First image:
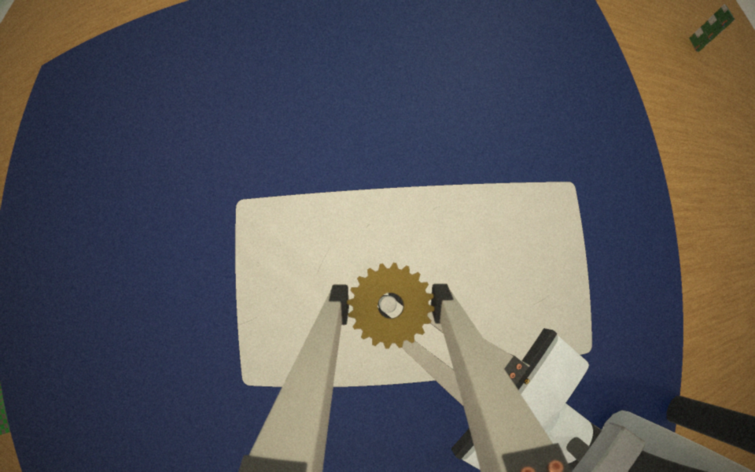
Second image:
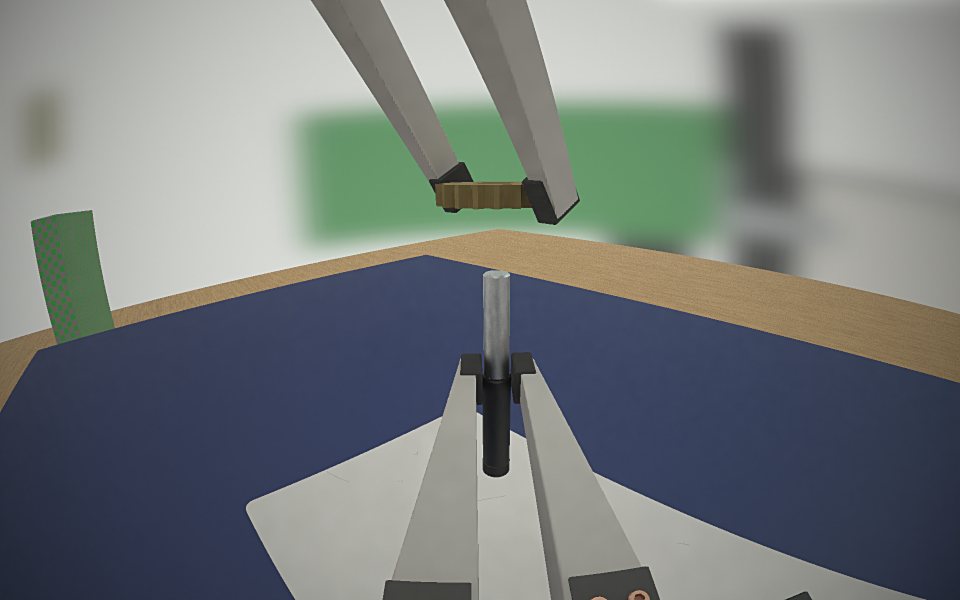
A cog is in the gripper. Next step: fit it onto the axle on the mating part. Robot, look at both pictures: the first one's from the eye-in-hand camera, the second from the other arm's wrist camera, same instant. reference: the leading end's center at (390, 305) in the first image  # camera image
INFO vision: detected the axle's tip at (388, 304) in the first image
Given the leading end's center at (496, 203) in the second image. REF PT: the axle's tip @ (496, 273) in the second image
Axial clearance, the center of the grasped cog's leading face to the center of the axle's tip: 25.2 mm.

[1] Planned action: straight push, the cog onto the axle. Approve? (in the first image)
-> Yes. It's lined up and straight, so slide it straight on.
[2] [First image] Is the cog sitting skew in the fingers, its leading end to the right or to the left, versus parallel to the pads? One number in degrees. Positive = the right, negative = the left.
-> 0.0
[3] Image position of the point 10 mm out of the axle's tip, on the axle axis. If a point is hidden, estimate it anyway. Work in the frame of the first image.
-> (389, 304)
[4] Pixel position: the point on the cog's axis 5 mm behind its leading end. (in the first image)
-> (390, 305)
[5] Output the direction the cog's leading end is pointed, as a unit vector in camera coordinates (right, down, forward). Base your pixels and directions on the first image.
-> [0.00, 0.19, 0.98]
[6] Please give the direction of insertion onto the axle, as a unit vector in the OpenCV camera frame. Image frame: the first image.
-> [0.00, 0.19, 0.98]
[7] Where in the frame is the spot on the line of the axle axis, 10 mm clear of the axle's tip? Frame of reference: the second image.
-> (496, 246)
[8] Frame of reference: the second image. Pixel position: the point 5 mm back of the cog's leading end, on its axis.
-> (495, 189)
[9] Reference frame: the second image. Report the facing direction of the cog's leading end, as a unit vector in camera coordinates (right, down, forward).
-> [0.02, 0.96, 0.29]
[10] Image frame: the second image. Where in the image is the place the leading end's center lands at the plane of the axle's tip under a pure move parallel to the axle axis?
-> (496, 273)
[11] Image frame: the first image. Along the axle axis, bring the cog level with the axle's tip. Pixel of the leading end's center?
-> (388, 304)
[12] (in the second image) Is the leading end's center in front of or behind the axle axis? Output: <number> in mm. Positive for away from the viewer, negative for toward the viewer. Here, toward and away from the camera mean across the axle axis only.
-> 0.0
